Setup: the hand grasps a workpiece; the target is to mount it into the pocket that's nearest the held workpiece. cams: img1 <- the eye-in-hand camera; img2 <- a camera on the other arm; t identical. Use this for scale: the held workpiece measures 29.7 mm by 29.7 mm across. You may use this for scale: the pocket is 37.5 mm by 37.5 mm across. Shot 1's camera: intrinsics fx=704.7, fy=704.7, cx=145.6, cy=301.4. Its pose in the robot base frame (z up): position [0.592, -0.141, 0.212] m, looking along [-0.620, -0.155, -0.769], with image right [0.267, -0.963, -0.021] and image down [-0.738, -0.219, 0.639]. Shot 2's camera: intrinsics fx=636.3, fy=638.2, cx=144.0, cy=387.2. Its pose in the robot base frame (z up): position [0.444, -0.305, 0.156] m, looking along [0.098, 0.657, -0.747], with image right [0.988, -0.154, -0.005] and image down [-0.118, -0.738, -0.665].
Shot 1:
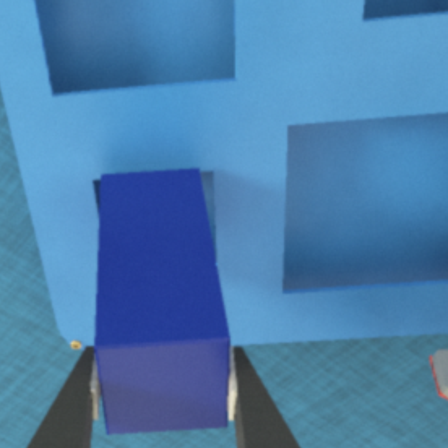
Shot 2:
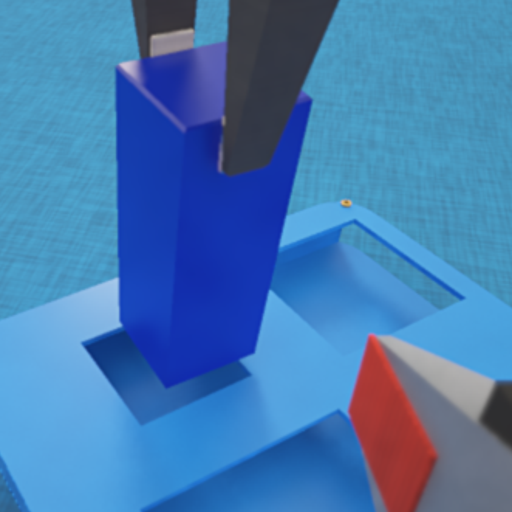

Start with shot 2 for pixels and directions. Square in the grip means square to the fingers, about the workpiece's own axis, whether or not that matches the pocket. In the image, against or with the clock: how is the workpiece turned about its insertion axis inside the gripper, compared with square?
against the clock
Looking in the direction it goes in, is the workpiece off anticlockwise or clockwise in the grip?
anticlockwise
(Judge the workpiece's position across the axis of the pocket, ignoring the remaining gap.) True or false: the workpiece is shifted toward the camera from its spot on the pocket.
False
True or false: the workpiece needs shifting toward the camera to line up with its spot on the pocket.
True
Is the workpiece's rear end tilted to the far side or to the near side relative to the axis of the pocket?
Near side
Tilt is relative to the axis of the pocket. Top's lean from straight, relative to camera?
3° toward the camera.
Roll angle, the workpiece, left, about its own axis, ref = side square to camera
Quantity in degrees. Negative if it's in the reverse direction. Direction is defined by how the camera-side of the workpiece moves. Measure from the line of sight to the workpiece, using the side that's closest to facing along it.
-34
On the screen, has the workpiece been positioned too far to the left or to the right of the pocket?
It has been positioned too far to the right.
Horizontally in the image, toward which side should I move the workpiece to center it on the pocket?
The left.
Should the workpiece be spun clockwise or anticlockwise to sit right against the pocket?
anticlockwise
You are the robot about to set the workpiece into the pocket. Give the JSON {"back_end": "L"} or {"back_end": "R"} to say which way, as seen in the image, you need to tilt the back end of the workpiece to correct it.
{"back_end": "L"}
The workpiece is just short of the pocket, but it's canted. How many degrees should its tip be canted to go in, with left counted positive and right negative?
-2°
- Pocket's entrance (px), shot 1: (157, 226)
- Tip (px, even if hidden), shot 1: (152, 211)
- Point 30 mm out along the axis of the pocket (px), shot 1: (156, 283)
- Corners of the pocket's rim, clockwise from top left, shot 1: (92, 179), (213, 170), (217, 268), (108, 275)
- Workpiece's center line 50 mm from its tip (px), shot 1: (159, 315)
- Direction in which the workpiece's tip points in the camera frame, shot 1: [-0.03, -0.64, 0.77]
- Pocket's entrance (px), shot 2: (164, 358)
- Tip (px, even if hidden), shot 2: (185, 338)
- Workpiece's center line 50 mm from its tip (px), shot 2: (200, 192)
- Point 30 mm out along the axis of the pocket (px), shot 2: (166, 278)
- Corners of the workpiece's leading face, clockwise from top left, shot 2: (121, 323), (201, 294), (251, 354), (166, 388)
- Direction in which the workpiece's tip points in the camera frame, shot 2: [-0.02, 0.63, 0.78]
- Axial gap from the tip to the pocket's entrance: 0.4 cm
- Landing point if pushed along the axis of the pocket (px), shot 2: (184, 347)
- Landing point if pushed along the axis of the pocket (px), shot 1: (152, 205)
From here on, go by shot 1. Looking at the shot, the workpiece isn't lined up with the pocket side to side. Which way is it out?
Left
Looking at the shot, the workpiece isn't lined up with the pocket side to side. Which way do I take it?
Right
